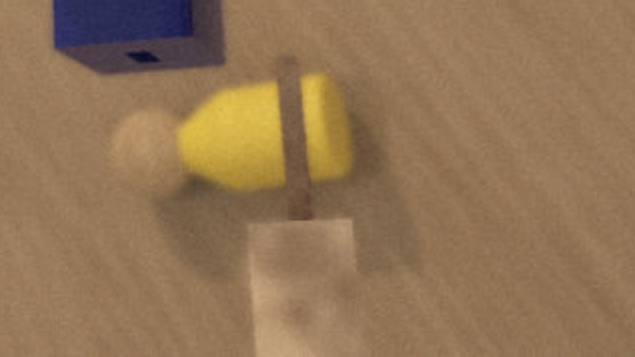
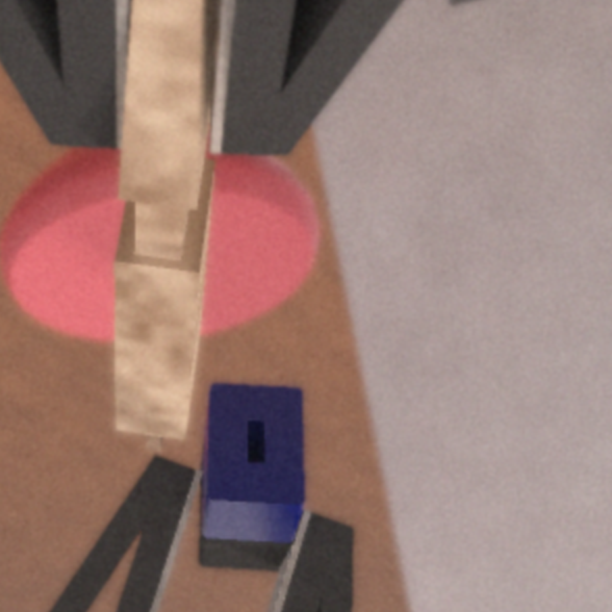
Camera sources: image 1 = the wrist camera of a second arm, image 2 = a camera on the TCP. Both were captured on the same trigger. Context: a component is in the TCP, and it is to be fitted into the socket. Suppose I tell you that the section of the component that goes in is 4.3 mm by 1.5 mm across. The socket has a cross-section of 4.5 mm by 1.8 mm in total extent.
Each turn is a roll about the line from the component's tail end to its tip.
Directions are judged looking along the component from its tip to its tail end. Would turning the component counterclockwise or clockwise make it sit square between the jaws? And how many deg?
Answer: clockwise, 6°
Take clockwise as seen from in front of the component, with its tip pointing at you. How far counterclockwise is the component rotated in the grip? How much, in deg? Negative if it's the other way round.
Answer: 6
